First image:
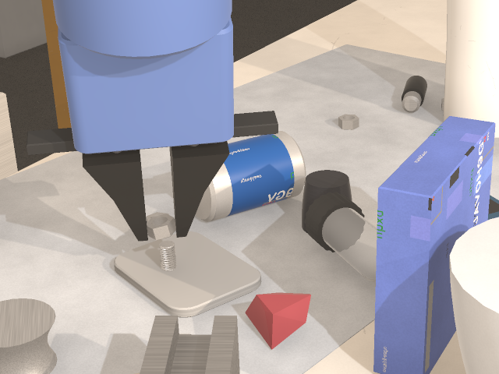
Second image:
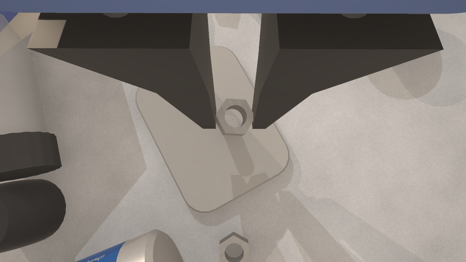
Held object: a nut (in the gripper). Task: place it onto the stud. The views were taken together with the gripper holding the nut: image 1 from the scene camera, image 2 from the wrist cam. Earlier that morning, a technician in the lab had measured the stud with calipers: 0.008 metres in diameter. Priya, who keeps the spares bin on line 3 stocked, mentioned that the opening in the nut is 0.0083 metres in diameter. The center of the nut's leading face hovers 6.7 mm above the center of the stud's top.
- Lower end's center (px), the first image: (163, 232)
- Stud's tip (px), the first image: (166, 243)
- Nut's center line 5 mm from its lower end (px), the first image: (160, 224)
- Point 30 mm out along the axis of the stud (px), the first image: (162, 189)
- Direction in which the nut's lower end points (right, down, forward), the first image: [0.23, 0.87, 0.43]
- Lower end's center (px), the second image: (232, 119)
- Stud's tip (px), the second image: (229, 123)
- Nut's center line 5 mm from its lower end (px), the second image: (234, 117)
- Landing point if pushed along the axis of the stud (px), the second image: (232, 122)
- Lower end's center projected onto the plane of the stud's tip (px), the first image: (164, 244)
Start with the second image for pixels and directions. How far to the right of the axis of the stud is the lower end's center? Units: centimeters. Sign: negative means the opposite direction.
0.1
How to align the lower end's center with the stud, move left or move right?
Left
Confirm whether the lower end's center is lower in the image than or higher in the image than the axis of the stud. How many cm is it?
Higher, 0.1 cm
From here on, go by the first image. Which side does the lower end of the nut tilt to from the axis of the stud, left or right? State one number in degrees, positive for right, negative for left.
11
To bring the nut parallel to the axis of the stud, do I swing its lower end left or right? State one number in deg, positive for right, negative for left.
-11
